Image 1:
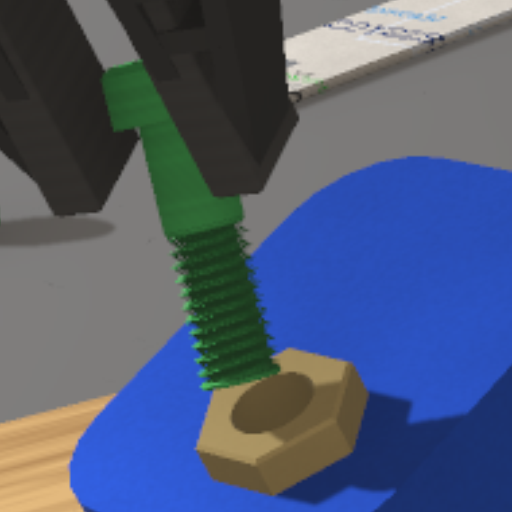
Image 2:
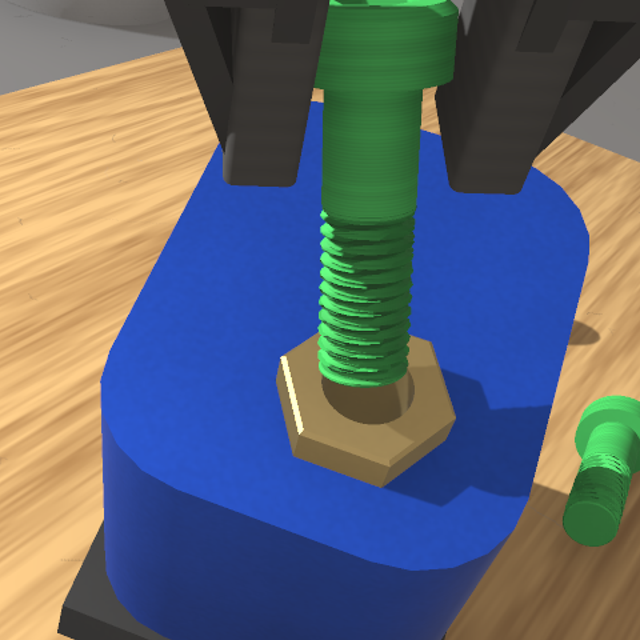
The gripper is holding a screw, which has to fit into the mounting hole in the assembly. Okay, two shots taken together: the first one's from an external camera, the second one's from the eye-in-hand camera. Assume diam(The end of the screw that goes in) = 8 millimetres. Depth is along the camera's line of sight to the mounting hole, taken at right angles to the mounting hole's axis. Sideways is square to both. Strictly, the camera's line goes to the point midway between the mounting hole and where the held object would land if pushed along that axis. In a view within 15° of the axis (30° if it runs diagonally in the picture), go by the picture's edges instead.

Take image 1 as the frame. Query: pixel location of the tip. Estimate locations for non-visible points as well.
(241, 381)
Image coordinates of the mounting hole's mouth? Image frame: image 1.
(272, 403)
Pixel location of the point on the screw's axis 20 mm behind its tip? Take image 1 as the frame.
(191, 172)
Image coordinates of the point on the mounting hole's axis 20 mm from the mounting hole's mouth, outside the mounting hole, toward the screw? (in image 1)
(186, 242)
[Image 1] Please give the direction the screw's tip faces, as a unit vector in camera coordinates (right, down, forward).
[0.24, 0.97, 0.05]
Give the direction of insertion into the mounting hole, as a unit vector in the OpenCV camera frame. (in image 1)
[0.42, 0.75, 0.51]
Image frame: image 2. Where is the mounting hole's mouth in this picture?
(368, 384)
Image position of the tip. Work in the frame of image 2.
(362, 369)
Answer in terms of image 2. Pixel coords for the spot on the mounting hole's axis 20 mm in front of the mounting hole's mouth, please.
(415, 243)
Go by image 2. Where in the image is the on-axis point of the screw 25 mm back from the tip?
(373, 82)
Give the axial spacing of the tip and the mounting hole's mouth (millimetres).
3.7 mm
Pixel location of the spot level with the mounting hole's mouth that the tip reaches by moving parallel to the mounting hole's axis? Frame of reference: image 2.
(355, 392)
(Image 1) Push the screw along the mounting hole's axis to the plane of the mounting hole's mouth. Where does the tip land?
(257, 410)
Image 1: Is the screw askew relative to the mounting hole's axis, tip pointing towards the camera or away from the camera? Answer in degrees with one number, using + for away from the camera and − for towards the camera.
-28
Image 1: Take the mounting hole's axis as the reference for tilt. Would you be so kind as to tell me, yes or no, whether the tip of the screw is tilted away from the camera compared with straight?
No
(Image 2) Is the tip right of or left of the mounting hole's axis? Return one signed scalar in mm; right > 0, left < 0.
-0.9
